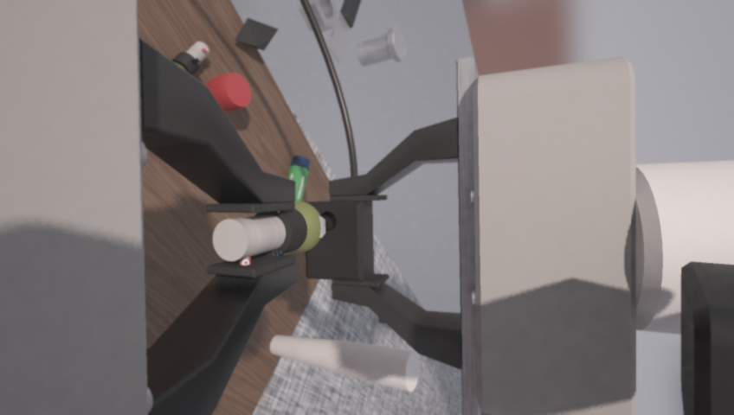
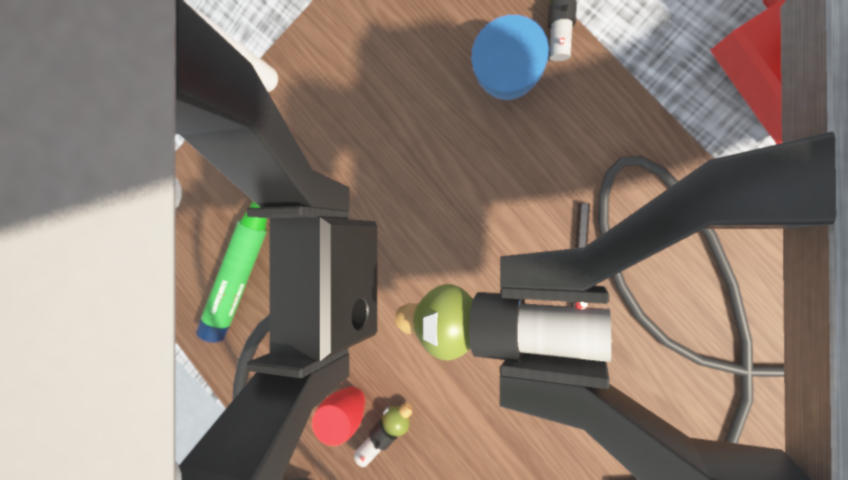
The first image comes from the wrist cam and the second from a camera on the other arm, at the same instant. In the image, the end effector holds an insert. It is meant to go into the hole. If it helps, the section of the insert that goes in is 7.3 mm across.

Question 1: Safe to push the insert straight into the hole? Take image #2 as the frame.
Yes. It's lined up and straight, so guide it straight in.
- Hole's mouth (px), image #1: (326, 221)
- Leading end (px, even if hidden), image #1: (314, 223)
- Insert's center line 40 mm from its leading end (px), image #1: (246, 236)
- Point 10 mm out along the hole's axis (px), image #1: (315, 223)
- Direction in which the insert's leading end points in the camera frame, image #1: [0.31, -0.03, 0.95]
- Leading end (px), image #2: (399, 317)
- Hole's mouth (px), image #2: (360, 314)
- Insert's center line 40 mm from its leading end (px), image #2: (574, 332)
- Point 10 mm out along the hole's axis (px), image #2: (395, 317)
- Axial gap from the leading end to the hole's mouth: 11.1 mm
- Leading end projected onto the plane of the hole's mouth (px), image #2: (360, 314)
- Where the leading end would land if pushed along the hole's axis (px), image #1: (326, 221)
